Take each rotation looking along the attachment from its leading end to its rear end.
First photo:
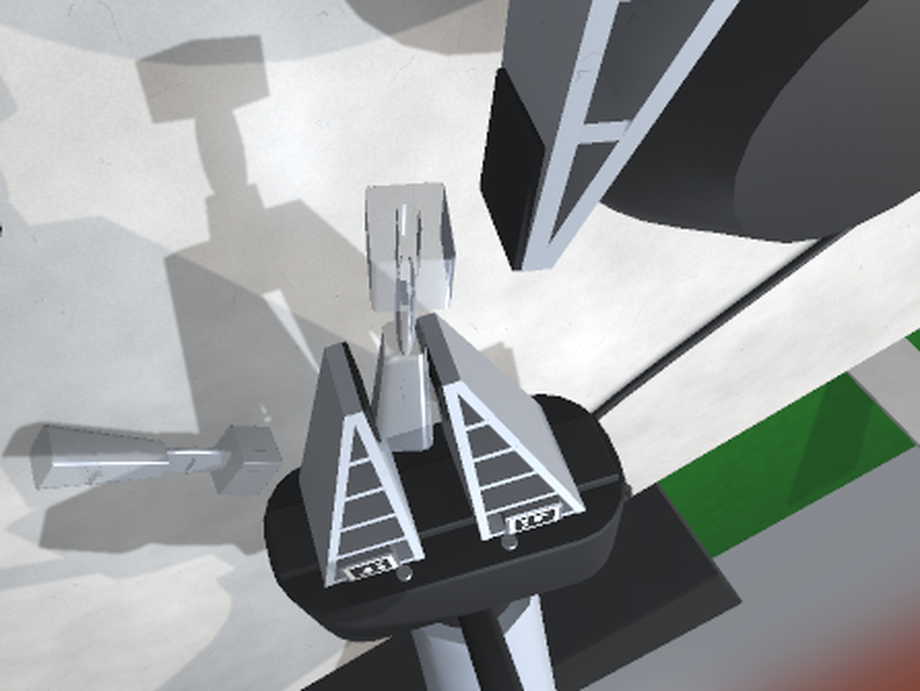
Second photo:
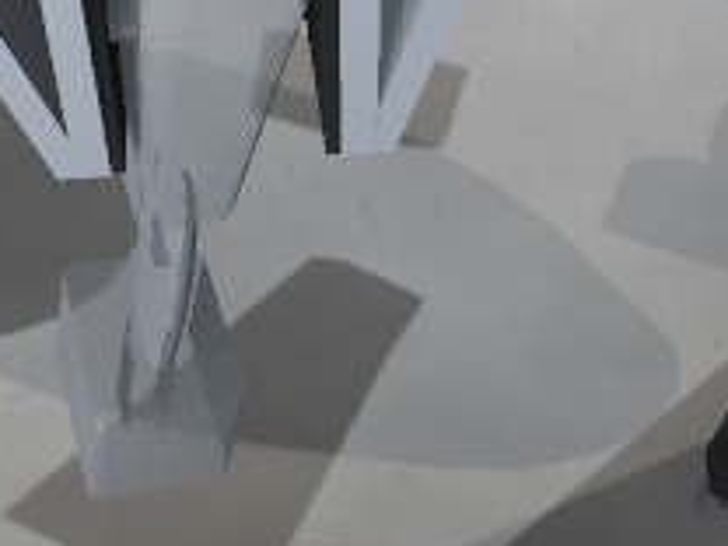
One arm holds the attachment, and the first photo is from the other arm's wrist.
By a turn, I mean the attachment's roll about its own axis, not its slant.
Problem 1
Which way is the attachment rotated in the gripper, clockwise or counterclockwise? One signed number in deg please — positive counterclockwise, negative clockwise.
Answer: -11.4

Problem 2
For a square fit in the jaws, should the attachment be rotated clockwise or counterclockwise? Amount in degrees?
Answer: 11.4 degrees counterclockwise
